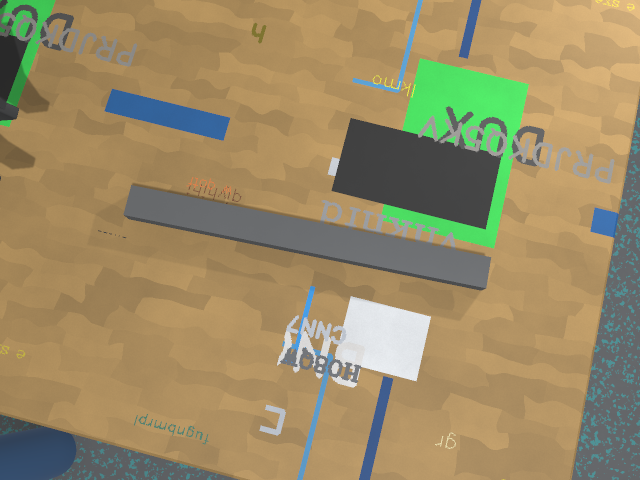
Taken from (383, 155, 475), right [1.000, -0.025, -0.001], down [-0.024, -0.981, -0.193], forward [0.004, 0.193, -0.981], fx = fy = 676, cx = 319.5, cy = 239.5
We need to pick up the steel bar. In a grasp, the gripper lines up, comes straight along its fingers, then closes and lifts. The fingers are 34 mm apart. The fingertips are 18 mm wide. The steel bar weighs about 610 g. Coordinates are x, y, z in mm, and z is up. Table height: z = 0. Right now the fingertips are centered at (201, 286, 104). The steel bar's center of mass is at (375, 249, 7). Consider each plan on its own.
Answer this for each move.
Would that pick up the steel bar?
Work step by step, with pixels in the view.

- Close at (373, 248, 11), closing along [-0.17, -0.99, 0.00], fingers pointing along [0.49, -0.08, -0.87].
Open fingertips: (299, 261) and (306, 214)
Their height above the table: 11 mm
Way in: clear.
The fingers overlap it by 8 mm from their tips.
Width at the pads: 22 mm
Once gripped, the pads press on it about 5° from head-on.
Weight: about 610 g
Center of mass: (306, 237)
The pads can hold that.
Answer: Yes

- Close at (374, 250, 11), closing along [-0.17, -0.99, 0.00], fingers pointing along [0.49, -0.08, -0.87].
Open fingertips: (299, 258) and (307, 211)
Their height above the table: 11 mm
Way in: clear.
The fingers overlap it by 9 mm from their tips.
Width at the pads: 22 mm
Once gripped, the pads press on it about 5° from head-on.
Weight: about 610 g
Center of mass: (306, 237)
The pads can hold that.
Answer: Yes

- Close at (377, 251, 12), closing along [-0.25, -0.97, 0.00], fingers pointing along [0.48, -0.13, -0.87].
Open fingertips: (302, 256) and (314, 209)
Their height above the table: 12 mm
Way in: clear.
The fingers overlap it by 7 mm from their tips.
Width at the pads: 21 mm
Once gripped, the pads press on it head-on.
Weight: about 610 g
Center of mass: (306, 237)
The pads can hold that.
Answer: Yes

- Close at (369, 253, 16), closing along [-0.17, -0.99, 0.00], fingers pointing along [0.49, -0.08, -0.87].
Open fingertips: (293, 252) and (300, 205)
Their height above the table: 16 mm
Way in: clear.
The fingers overlap it by 3 mm from their tips.
Width at the pads: 22 mm
Once gripped, the pads press on it about 5° from head-on.
Weight: about 610 g
Center of mass: (306, 237)
The pads can hold that.
Answer: Yes

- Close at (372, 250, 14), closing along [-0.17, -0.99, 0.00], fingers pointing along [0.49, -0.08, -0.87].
Open fingertips: (297, 257) and (304, 210)
Their height above the table: 14 mm
Way in: clear.
The fingers overlap it by 4 mm from their tips.
Width at the pads: 22 mm
Once gripped, the pads press on it about 5° from head-on.
Weight: about 610 g
Center of mass: (306, 237)
The pads can hold that.
Answer: Yes
